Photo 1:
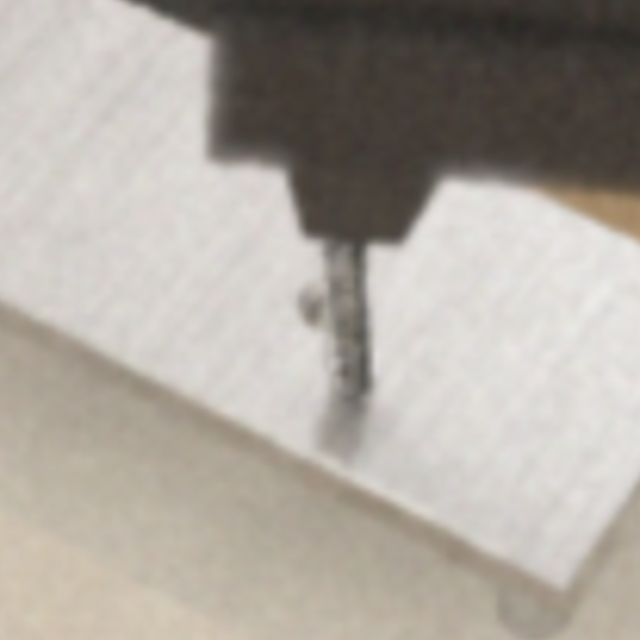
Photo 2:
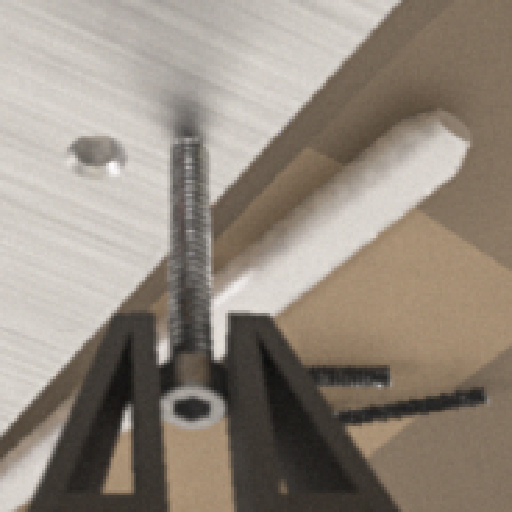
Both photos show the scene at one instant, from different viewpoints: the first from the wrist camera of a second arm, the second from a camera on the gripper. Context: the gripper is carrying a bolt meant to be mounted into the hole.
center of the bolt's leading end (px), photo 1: [351, 384]
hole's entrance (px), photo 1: [332, 304]
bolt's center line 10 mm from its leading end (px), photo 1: [346, 278]
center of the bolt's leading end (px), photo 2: [189, 149]
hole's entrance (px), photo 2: [95, 157]
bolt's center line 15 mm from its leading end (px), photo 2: [190, 309]
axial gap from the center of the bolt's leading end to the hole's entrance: 1 mm
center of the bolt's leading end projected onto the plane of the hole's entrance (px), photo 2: [188, 142]
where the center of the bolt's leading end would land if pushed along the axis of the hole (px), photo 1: [352, 391]
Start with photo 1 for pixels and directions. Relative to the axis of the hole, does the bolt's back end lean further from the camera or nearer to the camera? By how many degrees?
3° further
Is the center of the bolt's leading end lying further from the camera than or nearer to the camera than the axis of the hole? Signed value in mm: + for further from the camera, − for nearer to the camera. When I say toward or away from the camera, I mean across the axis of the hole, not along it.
-7
